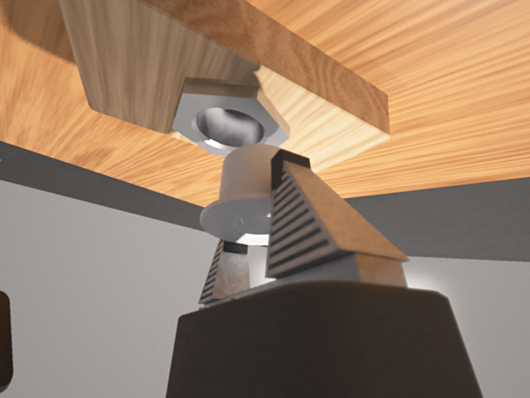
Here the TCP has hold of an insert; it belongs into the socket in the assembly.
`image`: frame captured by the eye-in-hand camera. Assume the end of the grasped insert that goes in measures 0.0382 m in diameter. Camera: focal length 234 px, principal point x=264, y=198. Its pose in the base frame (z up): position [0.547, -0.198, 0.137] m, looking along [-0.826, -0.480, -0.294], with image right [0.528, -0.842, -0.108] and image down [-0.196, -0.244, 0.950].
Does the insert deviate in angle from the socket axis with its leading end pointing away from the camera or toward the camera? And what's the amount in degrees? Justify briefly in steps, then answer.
If it were straight, the insert would be seen about 66° from end-on
It's seen about 54° from end-on
Its rear end leans 66 - 54 = 12° toward the camera, so its leading end points away from the camera
=> 12 degrees away
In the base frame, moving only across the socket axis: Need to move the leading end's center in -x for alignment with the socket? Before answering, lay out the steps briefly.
Move right ≈ -18.8 mm, along [0.39, -0.92, 0.00]
Move away from the camera ≈ 10.0 mm, along [-0.92, -0.39, 0.00]
x: -18.8 × 0.39 + 10.0 × -0.92 = -16.5 mm
=> Yes
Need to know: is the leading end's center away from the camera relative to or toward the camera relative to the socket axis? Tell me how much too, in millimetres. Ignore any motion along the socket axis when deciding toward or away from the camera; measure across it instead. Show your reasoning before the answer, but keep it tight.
Leading end at x=260, y=170, socket at x=230, y=133
Gap along the axis ≈ 24.0 mm
Pushed straight in, it lands at x=265, y=129
Its miss has a component of 10.1 px toward the camera
Scale that way ≈ 1.01 px/mm
Offset = 10.1 / 1.01 = 10.0 mm
=> 10.0 mm toward
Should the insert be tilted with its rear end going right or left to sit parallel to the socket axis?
Left
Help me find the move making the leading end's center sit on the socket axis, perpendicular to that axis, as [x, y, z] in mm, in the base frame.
[-16.6, 13.4, 0.0]
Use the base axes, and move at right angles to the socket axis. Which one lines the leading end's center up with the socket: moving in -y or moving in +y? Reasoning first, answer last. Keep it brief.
Move right ≈ -18.8 mm, along [0.39, -0.92, 0.00]
Move away from the camera ≈ 10.0 mm, along [-0.92, -0.39, 0.00]
y: -18.8 × -0.92 + 10.0 × -0.39 = 13.4 mm
=> +y
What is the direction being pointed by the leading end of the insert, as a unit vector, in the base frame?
[-0.23, -0.02, -0.97]
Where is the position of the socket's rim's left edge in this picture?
x=195, y=126
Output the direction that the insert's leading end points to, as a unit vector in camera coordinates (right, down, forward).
[0.00, -0.87, 0.49]
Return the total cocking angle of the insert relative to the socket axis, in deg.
14
